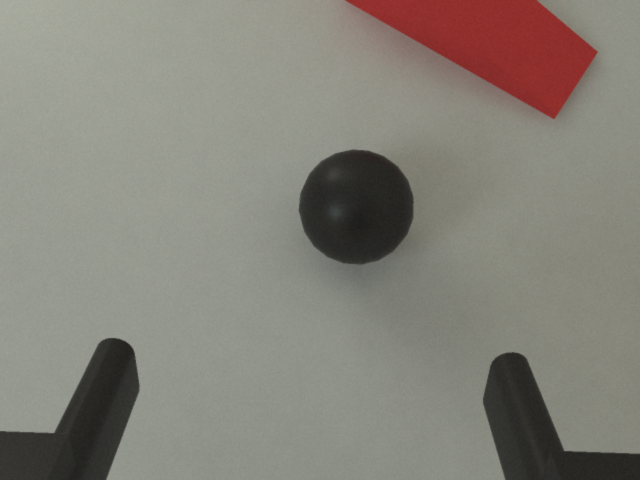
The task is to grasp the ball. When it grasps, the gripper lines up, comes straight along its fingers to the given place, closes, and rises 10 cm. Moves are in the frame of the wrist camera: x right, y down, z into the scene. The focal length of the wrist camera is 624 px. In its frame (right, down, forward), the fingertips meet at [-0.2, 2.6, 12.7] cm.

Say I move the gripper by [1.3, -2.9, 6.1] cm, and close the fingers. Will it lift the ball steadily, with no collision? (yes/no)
no

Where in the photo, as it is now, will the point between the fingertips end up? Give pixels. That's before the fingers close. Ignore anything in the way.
[359, 230]

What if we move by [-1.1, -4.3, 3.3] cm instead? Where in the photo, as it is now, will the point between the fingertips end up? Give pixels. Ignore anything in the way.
[269, 177]

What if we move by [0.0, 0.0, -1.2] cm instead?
[311, 384]

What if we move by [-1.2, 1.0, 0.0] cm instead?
[251, 418]

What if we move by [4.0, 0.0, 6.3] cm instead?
[447, 327]

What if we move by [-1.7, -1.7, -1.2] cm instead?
[220, 289]

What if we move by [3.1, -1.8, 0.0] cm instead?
[466, 281]

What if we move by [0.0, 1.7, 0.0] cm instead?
[312, 453]
